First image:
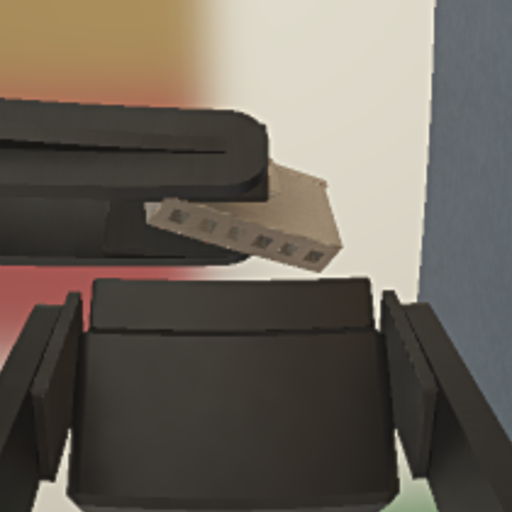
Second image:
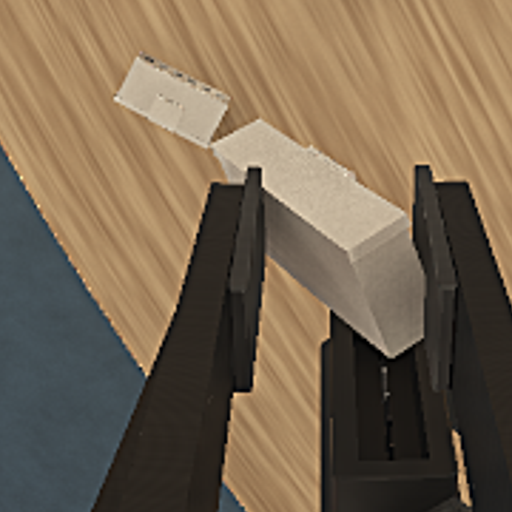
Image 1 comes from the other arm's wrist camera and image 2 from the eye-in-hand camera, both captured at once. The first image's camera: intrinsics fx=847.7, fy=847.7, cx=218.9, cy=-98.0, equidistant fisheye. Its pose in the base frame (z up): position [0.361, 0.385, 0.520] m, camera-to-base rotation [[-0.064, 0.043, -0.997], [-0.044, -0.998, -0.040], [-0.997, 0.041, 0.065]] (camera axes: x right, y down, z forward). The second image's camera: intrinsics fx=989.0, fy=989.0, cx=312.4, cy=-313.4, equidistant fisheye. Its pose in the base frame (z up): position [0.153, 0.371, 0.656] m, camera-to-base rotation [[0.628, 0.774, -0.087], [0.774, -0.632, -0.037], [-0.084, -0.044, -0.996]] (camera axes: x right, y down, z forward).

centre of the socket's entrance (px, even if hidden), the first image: [231, 297]
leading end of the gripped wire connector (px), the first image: [248, 238]
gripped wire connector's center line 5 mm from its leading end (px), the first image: [245, 220]
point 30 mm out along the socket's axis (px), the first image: [230, 155]
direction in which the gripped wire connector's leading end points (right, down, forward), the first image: [0.11, 0.40, -0.91]
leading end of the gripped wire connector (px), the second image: [341, 284]
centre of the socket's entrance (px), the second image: [386, 374]
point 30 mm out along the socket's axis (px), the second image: [390, 209]
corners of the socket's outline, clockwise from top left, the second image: [351, 304], [407, 303], [429, 458], [358, 461]
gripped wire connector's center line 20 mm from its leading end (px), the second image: [298, 180]
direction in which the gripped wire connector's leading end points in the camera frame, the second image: [0.30, 0.95, 0.08]
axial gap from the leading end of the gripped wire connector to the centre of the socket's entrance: 15 mm
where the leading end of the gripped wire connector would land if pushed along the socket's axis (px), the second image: [340, 362]
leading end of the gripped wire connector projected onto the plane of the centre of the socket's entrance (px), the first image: [250, 310]

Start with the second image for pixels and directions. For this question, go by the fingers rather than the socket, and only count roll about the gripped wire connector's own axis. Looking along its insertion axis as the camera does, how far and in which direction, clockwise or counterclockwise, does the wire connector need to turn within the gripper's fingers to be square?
It needs to turn 31° clockwise in the fingers.

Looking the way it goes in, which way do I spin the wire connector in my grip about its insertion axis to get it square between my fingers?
Clockwise

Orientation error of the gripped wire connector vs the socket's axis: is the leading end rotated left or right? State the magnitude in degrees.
right, 17°

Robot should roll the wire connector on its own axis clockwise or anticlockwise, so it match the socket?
clockwise

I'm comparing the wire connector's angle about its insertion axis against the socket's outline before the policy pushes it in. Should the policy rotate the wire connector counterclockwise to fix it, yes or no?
No.

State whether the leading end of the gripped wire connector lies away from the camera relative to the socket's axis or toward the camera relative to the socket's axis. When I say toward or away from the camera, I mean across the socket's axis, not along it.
away

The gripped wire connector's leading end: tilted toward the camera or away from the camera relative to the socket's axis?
away

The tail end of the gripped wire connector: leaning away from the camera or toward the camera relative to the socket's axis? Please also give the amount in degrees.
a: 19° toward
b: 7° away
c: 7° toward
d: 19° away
c
